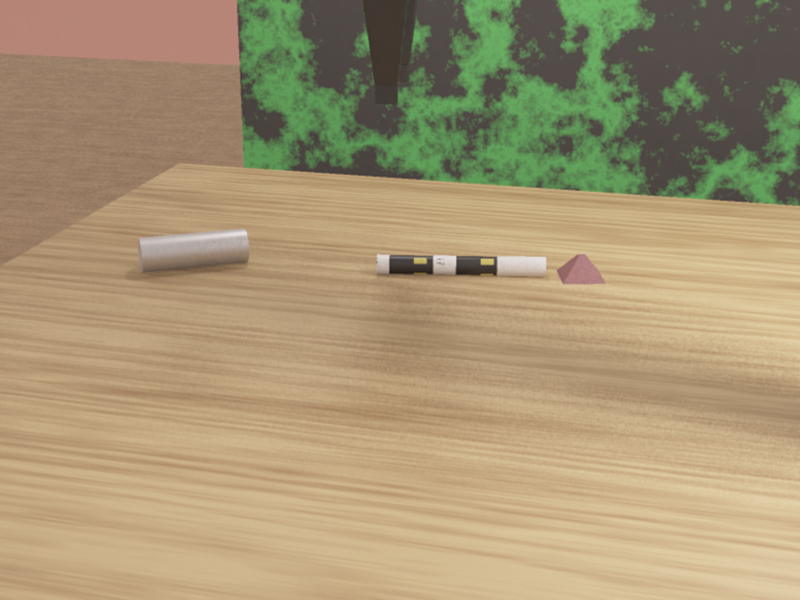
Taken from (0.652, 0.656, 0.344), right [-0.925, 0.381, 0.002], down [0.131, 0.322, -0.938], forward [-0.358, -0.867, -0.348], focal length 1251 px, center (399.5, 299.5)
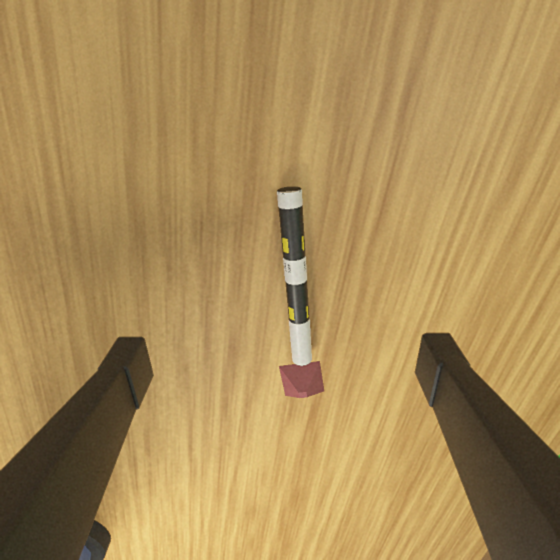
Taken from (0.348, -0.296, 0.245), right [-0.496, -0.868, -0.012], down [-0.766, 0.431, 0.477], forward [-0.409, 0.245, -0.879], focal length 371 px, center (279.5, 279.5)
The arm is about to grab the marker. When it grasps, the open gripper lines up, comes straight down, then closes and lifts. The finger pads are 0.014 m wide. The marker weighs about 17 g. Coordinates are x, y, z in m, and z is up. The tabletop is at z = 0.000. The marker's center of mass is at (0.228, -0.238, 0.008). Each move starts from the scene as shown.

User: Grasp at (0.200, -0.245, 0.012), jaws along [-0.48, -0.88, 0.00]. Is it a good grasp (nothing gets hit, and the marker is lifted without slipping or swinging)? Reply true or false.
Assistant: false

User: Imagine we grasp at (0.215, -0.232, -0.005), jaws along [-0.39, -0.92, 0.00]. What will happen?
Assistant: A finger hits the table on the way in.

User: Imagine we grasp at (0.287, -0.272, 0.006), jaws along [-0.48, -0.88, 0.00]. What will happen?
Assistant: It's held firmly, and lifts cleanly.

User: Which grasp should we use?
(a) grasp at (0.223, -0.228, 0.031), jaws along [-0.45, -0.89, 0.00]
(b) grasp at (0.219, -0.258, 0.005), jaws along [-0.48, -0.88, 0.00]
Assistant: (b)

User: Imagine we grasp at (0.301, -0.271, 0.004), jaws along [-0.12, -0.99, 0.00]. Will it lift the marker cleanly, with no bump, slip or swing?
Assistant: No.
